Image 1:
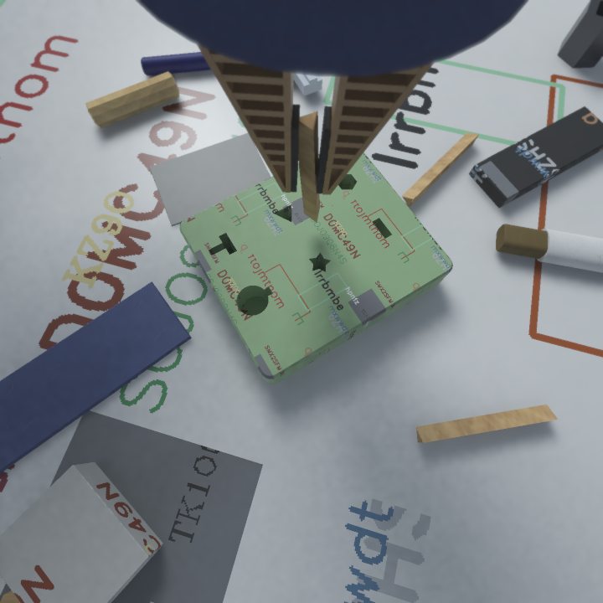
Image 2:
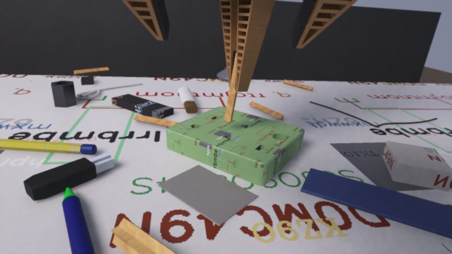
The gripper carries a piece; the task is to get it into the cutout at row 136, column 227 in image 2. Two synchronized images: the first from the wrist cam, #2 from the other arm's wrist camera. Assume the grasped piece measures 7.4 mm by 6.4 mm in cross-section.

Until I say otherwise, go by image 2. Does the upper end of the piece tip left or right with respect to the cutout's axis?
Right
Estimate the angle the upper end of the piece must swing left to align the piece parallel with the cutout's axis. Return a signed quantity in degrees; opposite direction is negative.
6
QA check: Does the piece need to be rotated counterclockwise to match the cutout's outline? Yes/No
Yes
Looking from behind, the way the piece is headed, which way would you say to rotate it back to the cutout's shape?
Counterclockwise.
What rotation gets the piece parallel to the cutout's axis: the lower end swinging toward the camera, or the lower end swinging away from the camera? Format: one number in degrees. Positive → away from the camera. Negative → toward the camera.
-1
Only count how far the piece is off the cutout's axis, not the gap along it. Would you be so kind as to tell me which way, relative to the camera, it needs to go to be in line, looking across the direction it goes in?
Toward the camera
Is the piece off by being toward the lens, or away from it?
Away from the lens, 14.1 mm.
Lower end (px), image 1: (313,215)
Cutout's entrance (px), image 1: (285,213)
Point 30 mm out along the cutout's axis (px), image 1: (283,171)
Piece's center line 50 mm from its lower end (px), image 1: (309,139)
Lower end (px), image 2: (228,120)
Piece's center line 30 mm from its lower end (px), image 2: (234,87)
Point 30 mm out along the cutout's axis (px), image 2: (230,102)
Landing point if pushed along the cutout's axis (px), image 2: (228,130)
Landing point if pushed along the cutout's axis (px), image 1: (312,225)
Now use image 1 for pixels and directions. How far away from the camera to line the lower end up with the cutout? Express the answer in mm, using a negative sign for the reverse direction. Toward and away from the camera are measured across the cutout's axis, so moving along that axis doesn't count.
6.4
